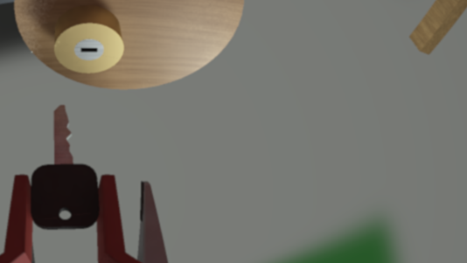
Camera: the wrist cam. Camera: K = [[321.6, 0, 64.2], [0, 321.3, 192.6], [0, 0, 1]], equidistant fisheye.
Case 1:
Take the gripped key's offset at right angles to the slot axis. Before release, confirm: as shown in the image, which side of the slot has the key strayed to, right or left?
Left

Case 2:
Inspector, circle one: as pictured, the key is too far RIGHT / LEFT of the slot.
Left

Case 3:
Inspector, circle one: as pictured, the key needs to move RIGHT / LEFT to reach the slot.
Right

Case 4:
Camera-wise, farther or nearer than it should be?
Farther
